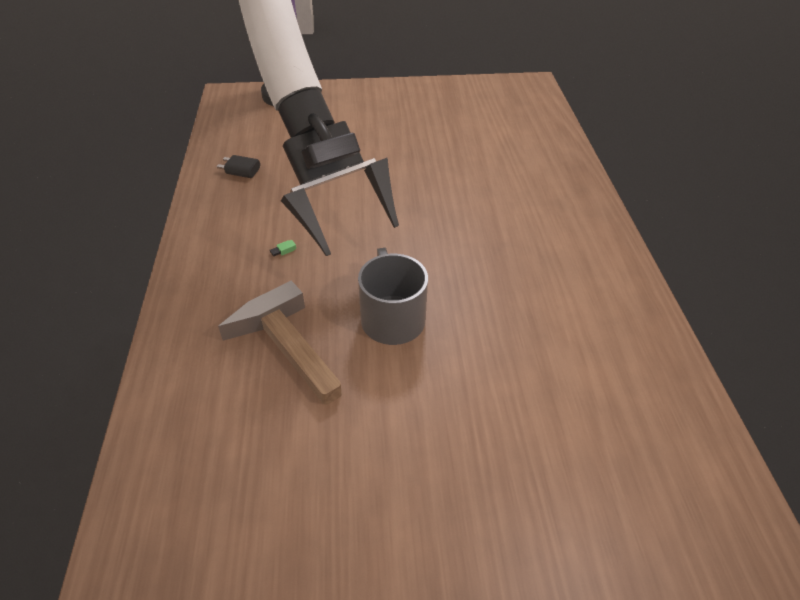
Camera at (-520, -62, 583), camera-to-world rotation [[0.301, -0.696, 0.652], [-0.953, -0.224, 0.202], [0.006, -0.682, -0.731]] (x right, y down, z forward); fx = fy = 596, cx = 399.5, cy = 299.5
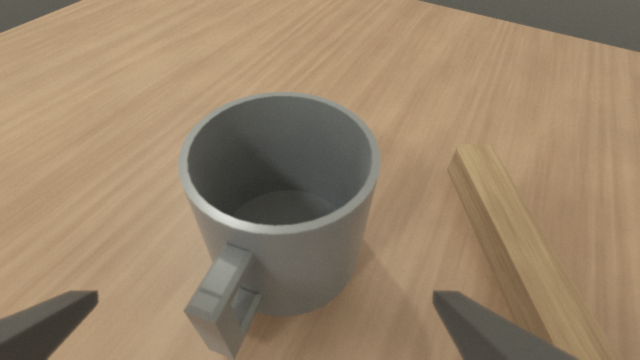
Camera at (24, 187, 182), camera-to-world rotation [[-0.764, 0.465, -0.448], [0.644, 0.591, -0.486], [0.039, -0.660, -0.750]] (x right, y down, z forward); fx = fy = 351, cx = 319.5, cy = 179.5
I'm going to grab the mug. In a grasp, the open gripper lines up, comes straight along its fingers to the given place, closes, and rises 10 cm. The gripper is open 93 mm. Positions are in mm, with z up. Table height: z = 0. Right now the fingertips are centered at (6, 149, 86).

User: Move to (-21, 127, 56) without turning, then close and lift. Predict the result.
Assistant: It's held firmly, and lifts cleanly.

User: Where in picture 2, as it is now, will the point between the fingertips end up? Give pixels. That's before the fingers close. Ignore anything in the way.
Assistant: (296, 245)
